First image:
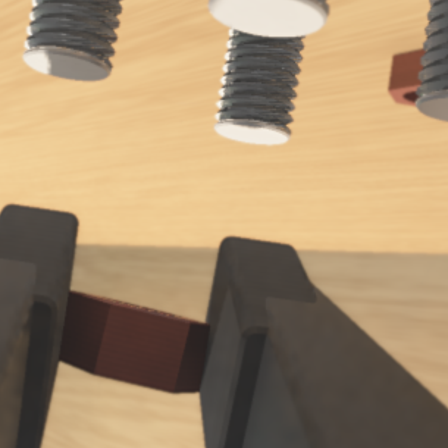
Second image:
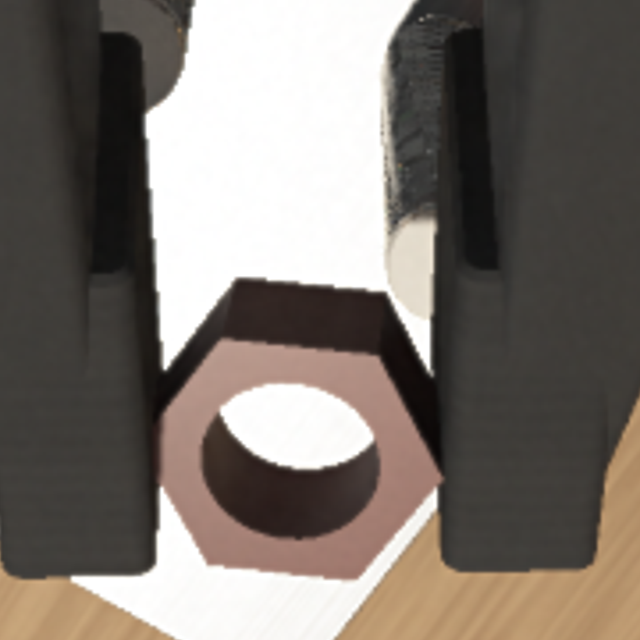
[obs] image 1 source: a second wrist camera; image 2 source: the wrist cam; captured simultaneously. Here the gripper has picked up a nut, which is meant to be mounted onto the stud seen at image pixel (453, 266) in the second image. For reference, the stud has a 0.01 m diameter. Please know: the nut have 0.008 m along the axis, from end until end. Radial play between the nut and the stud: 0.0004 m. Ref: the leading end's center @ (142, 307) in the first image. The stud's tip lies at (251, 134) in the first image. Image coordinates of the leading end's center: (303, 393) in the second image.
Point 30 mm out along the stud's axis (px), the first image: (214, 371)
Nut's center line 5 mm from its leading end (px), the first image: (132, 347)
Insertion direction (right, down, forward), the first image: [0.16, -0.98, 0.09]
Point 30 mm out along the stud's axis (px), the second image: (467, 469)
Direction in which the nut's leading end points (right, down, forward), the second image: [0.07, -0.51, 0.85]
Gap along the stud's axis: 24 mm
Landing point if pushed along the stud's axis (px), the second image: (308, 240)
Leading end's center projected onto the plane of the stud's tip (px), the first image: (173, 117)
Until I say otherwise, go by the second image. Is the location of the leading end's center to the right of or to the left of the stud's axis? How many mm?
10 mm left
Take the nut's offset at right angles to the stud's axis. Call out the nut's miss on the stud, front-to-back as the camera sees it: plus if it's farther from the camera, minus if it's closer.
-2 mm
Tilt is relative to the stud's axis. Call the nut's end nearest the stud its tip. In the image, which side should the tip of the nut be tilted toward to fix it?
Left
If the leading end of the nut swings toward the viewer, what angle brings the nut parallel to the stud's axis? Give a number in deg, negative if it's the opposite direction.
-3
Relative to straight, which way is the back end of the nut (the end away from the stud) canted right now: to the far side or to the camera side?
Far side
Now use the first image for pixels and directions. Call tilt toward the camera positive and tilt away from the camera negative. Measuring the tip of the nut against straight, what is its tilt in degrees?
+2°
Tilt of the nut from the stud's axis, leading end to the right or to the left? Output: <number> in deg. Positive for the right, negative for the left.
5
